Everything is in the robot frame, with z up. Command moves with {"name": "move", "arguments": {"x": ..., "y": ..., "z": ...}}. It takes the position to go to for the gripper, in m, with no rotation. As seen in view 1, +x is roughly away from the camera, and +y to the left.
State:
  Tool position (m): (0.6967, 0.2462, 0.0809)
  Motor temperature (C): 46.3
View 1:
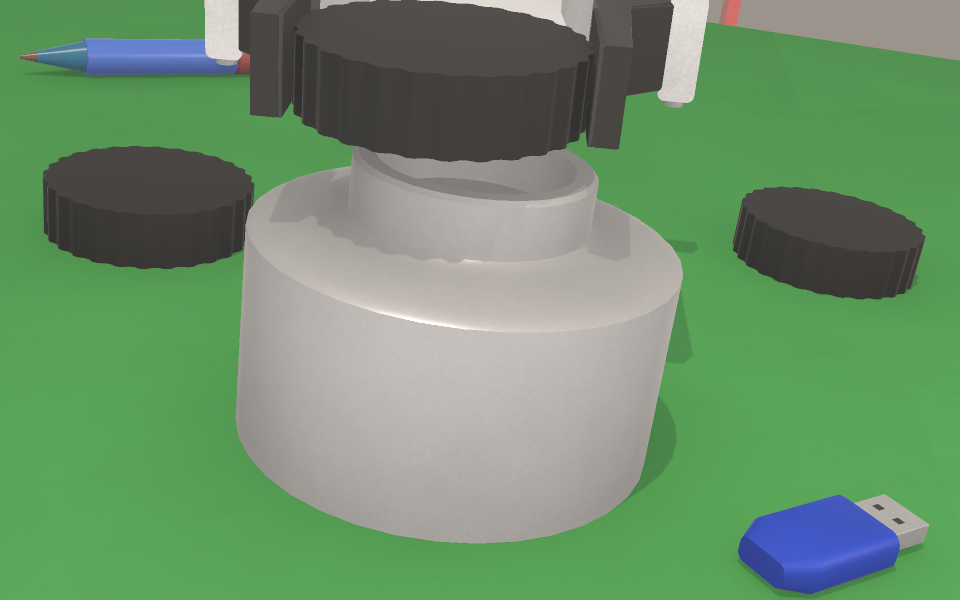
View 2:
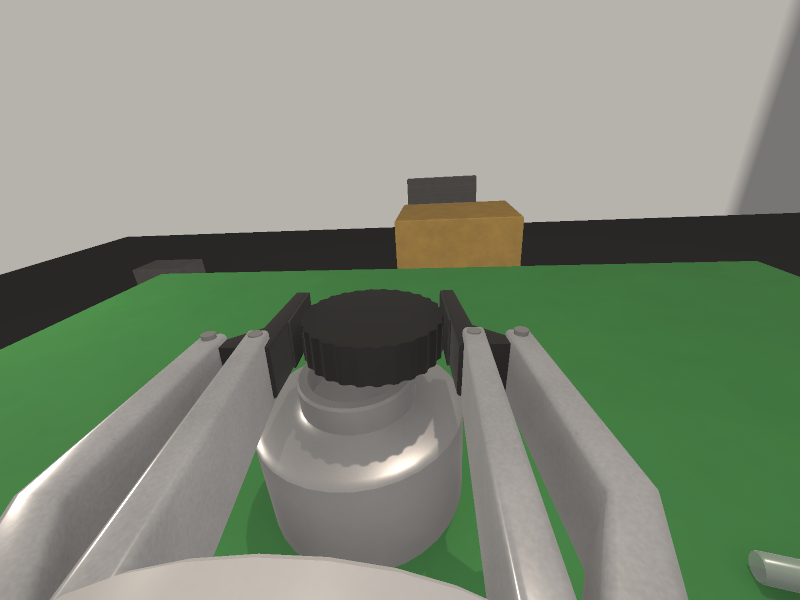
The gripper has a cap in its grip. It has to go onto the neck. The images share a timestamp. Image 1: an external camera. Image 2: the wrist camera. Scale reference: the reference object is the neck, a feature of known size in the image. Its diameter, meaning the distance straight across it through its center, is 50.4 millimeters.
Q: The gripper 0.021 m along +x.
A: {"name": "move", "arguments": {"x": 0.7177, "y": 0.2462, "z": 0.0809}}
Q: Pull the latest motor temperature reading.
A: 46.3 C
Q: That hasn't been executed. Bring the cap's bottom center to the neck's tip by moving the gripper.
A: {"name": "move", "arguments": {"x": 0.6985, "y": 0.2375, "z": 0.0715}}
